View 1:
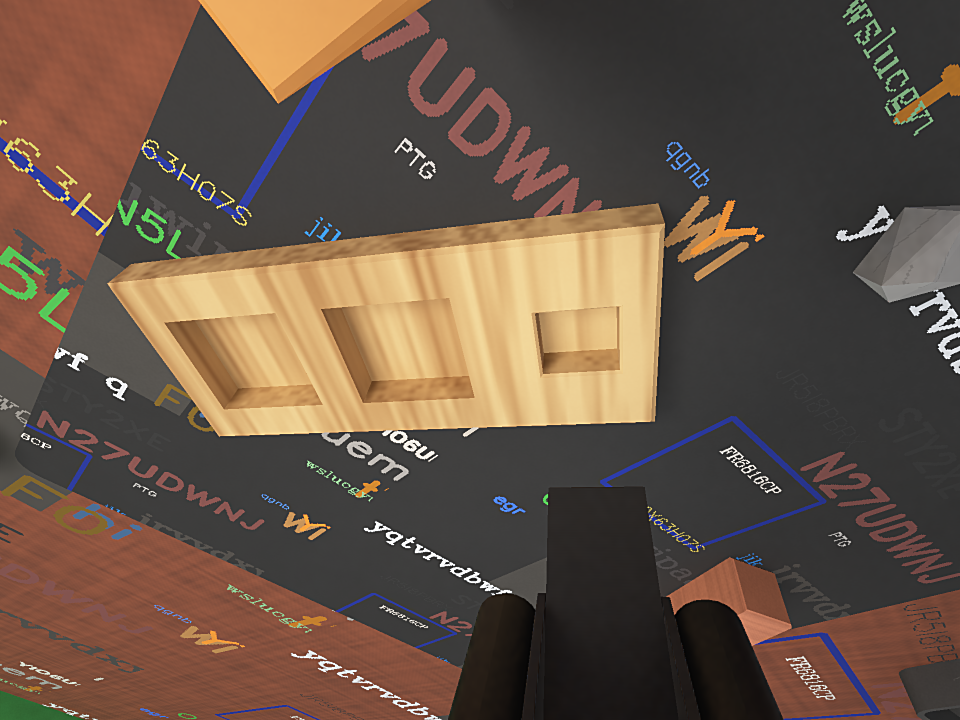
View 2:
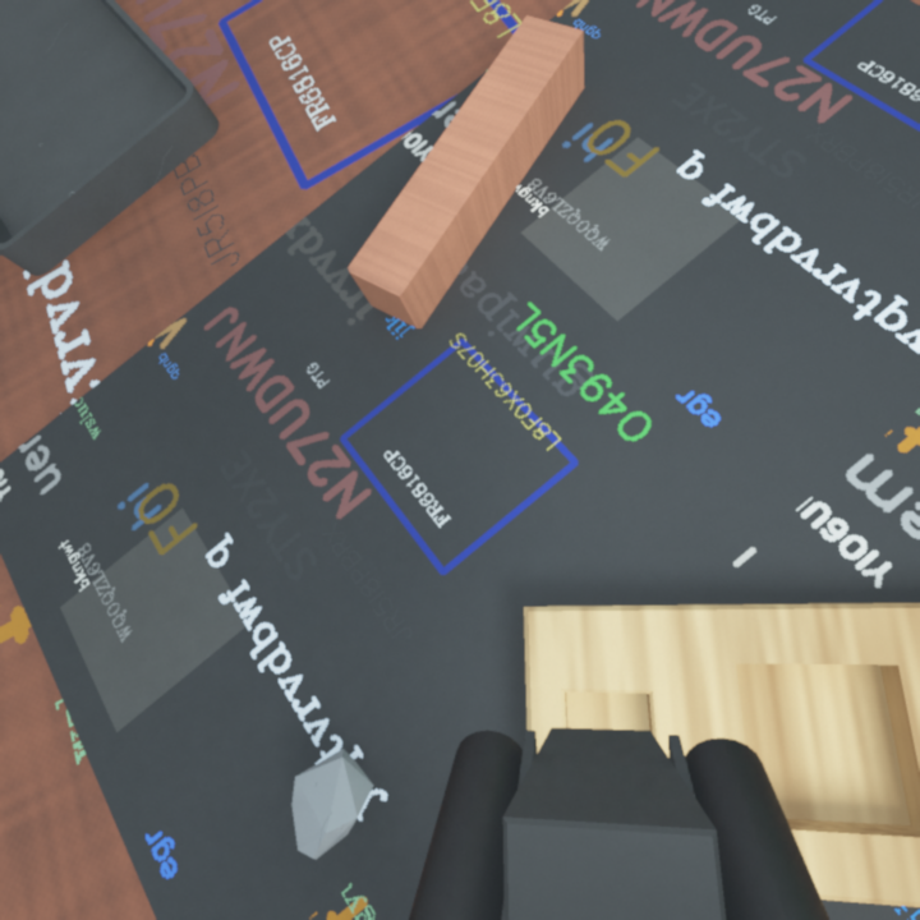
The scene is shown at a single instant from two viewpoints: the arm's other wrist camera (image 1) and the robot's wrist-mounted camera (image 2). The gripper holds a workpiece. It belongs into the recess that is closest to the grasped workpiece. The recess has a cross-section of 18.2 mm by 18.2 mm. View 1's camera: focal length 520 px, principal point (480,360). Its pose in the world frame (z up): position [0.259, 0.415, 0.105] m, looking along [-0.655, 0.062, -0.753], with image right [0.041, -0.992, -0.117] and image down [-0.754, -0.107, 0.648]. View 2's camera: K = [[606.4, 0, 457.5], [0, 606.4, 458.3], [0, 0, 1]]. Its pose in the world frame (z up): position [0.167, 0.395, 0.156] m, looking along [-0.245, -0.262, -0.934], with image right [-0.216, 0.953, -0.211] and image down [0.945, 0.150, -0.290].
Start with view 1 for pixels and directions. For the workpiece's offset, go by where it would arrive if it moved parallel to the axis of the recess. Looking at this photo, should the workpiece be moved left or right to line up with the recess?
It should be moved left.

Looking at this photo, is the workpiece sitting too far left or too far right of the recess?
It's sitting too far right.

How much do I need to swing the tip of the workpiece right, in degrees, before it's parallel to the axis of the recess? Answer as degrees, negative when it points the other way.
0.0
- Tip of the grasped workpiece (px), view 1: (597,512)
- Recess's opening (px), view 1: (578,344)
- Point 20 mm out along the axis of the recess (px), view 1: (581,407)
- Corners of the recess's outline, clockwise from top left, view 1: (534,315), (619,308), (620,371), (542,375)
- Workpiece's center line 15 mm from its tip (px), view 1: (602,604)
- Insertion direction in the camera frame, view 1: [0.12, -0.65, 0.75]
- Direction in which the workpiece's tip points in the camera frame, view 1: [0.12, -0.65, 0.75]
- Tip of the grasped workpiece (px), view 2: (603,782)
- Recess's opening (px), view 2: (609,738)
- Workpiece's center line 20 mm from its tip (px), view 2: (605,818)
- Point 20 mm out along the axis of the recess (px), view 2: (611,753)
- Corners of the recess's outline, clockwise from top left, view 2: (564,692), (649,693), (657,787), (568,783)
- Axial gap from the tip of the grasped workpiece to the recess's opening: 44 mm
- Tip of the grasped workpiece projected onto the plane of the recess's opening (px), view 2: (600,739)
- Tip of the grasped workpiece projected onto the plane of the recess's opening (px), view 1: (586,343)
